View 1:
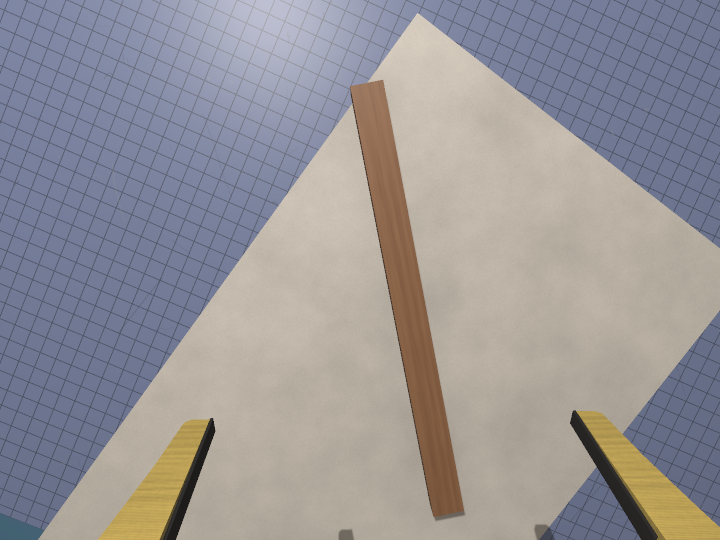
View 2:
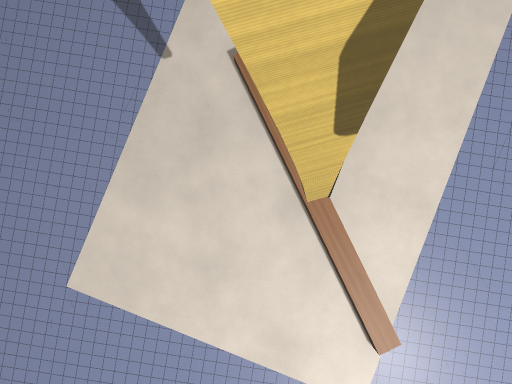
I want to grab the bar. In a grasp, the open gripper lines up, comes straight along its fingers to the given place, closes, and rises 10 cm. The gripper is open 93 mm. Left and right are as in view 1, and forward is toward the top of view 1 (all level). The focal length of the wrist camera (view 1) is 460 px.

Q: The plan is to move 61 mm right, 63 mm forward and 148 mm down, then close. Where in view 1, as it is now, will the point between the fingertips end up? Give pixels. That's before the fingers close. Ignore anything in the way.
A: [476, 210]

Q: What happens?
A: A finger hits the bar on the way in.

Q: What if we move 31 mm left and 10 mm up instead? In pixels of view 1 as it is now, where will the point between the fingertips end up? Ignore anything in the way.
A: [266, 438]

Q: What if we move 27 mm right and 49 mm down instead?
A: [454, 367]

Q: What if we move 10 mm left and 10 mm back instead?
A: [356, 456]

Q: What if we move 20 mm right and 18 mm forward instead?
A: [472, 352]

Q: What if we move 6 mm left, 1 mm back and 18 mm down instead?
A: [367, 398]

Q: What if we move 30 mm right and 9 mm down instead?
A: [496, 406]

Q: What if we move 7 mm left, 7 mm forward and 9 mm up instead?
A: [366, 409]

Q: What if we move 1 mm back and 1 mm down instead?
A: [393, 421]
